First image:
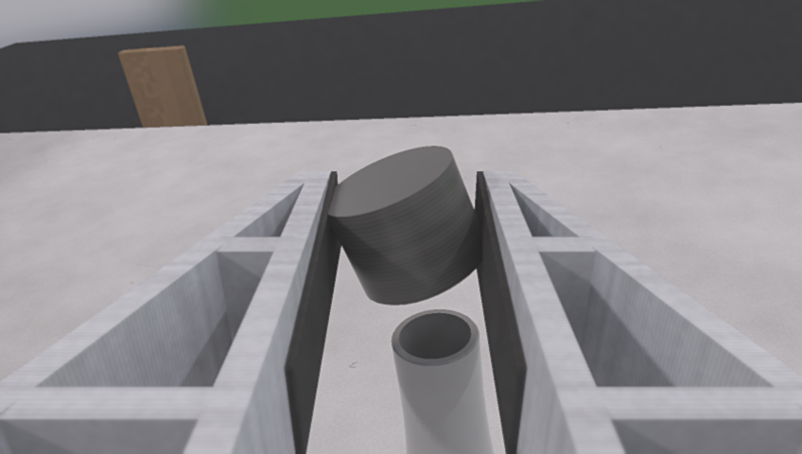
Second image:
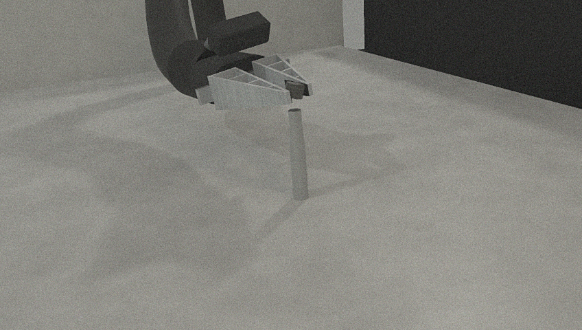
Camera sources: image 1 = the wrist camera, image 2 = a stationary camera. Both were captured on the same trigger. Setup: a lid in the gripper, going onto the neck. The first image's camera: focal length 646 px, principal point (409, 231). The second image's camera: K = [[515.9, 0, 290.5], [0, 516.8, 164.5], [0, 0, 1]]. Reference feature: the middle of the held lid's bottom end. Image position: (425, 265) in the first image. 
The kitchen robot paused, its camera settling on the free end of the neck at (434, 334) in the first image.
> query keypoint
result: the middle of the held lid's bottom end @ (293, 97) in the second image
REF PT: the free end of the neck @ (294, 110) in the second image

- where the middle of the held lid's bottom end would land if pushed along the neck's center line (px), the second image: (294, 109)
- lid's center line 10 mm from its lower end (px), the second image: (295, 86)
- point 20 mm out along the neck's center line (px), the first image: (418, 203)
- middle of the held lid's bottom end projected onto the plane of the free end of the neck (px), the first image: (434, 338)
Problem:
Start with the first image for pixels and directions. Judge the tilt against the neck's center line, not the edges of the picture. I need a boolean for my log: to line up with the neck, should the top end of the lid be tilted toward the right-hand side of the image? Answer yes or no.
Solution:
yes
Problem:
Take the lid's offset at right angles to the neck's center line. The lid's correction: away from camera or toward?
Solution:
Away from the camera.
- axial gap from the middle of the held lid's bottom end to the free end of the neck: 11.5 mm
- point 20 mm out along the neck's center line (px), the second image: (293, 88)
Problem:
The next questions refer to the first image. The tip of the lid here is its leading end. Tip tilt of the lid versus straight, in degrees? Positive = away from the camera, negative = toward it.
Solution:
-4°
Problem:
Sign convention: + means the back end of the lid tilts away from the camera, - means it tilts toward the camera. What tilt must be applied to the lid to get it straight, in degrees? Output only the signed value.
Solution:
-4
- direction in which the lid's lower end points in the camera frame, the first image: [0.37, 0.84, 0.40]
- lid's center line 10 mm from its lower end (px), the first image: (394, 197)
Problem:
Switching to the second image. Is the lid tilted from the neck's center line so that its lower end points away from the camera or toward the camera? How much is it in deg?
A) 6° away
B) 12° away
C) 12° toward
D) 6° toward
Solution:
D
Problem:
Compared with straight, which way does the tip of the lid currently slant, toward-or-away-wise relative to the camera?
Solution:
Toward the camera
